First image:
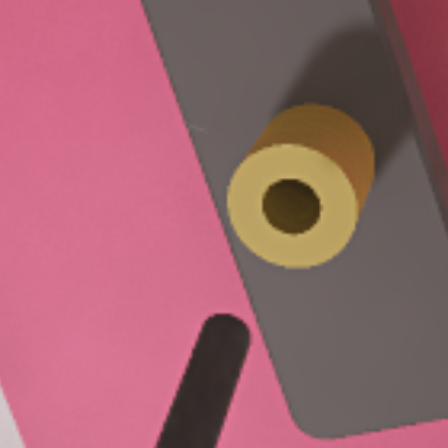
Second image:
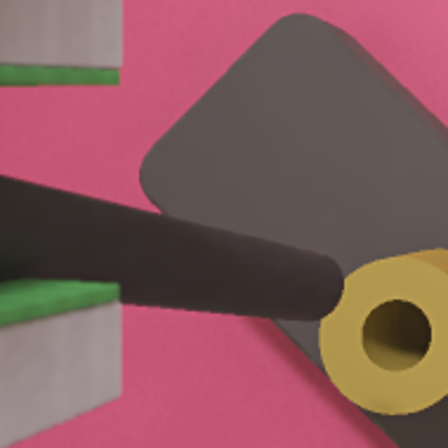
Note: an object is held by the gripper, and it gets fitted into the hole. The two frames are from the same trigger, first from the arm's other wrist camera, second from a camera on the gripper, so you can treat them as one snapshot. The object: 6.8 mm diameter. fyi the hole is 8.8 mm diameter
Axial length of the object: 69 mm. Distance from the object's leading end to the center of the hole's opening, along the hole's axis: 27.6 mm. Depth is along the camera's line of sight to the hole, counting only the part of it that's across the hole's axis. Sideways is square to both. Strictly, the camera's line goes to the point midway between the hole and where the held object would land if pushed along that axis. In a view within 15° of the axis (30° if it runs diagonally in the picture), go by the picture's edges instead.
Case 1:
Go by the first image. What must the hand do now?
Swing the object's rear end 5° to the left and 9° toward the viewer, pivoting on its tip. Move the object 8.3 mm toward the viewer. Then guide it straight in.
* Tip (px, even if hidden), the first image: x=227, y=331
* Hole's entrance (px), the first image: x=291, y=206
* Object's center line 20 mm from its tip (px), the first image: x=191, y=430
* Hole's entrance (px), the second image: x=396, y=335
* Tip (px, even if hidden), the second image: x=313, y=287
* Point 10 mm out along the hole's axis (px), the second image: x=371, y=346
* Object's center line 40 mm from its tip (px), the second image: x=26, y=238
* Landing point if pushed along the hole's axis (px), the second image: x=394, y=268
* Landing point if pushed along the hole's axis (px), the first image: x=268, y=252
